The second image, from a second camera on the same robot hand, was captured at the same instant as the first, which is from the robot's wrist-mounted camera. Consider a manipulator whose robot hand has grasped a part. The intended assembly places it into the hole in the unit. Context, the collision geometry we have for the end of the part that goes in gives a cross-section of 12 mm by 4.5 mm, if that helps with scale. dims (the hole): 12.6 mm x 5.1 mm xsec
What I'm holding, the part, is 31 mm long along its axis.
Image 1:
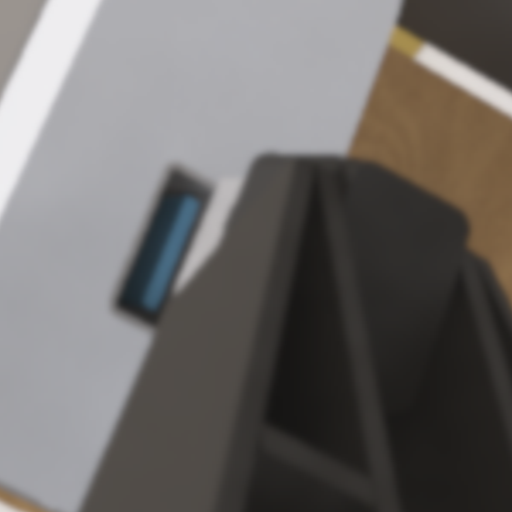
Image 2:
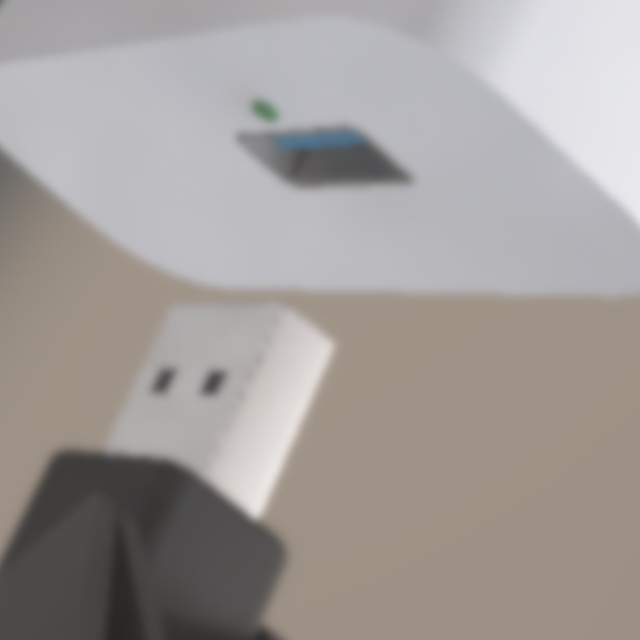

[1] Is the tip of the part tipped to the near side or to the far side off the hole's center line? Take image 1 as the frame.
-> far side
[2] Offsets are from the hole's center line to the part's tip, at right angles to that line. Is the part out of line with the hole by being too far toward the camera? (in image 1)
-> Yes
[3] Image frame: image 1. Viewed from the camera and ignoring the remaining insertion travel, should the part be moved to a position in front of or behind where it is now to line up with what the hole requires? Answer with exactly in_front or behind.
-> behind
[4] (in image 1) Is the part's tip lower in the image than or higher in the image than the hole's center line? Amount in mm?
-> lower, 0.4 mm
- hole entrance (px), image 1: [166, 247]
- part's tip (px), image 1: [214, 257]
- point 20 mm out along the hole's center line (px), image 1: [263, 256]
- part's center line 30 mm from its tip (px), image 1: [380, 283]
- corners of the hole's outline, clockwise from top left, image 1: [171, 165], [218, 191], [161, 332], [112, 306]
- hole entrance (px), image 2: [322, 158]
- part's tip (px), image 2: [251, 321]
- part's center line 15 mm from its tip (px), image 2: [149, 541]
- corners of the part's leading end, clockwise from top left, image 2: [172, 301], [285, 300], [336, 341], [220, 340]
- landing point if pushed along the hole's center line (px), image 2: [332, 162]
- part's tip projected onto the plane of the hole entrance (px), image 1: [159, 252]
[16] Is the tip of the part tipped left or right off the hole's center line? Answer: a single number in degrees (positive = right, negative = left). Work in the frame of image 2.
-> -2
